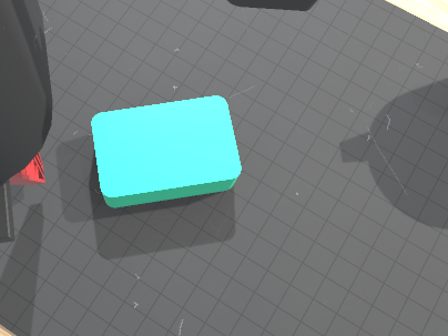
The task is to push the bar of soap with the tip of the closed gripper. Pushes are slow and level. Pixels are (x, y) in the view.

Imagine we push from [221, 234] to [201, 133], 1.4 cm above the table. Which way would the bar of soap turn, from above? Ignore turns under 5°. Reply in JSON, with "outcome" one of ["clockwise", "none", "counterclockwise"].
{"outcome": "counterclockwise"}
